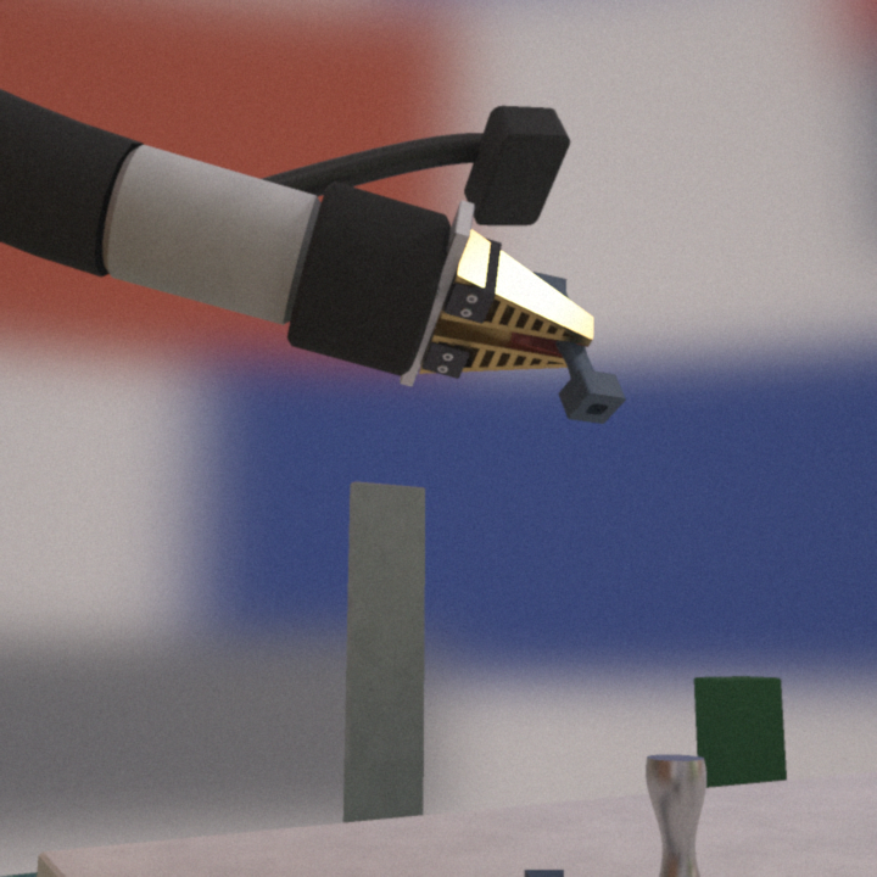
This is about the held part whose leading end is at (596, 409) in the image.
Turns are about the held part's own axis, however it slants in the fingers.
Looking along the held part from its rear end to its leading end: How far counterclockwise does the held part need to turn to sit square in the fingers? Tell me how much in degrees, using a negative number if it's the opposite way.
-12
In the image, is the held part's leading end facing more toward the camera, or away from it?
Toward
